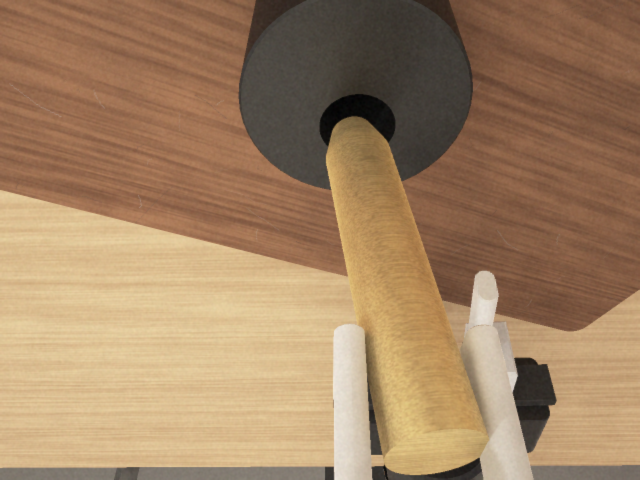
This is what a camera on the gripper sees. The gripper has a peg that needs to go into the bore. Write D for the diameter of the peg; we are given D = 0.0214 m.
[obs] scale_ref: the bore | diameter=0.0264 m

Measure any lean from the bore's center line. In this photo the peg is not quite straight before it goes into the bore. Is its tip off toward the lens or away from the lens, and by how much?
Away from the lens, 2°
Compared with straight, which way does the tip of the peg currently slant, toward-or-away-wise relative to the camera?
Away from the camera
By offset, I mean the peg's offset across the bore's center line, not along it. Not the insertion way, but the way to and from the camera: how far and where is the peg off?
1.1 mm too far from the camera
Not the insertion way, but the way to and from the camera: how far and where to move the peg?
1.1 mm closer to the camera
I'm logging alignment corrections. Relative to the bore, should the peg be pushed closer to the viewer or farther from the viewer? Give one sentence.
It should be pushed closer to the viewer.
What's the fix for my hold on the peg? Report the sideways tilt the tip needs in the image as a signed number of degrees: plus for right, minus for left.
7°
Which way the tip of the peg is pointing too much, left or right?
It points too much to the left.
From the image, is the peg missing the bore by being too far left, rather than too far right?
Yes
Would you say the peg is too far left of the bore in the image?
Yes
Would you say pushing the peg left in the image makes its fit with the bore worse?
Yes
